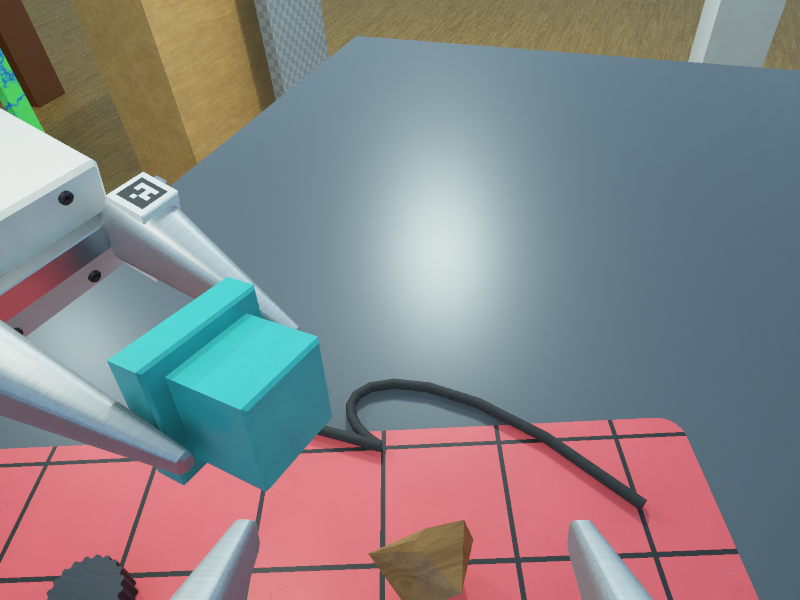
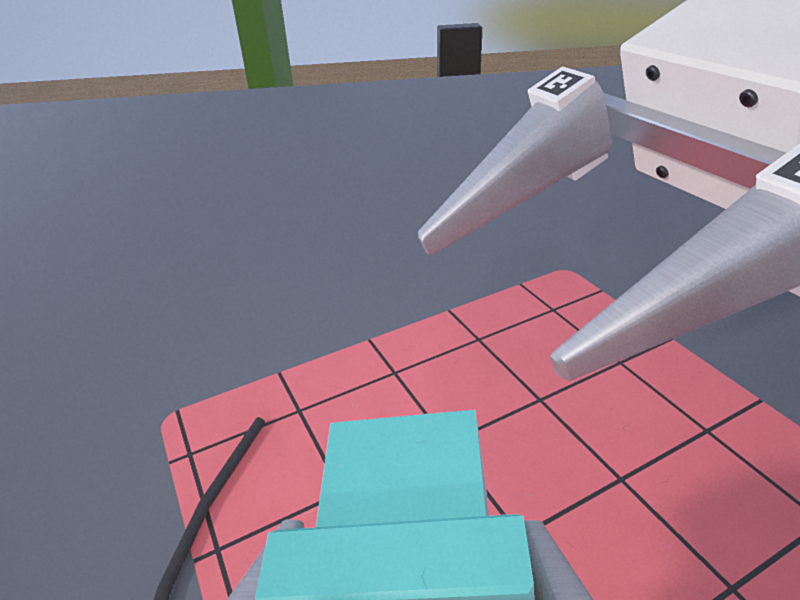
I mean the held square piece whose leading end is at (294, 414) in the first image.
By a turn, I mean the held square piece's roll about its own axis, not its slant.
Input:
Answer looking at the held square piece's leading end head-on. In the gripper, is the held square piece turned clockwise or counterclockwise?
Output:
clockwise
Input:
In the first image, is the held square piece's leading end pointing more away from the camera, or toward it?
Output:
toward
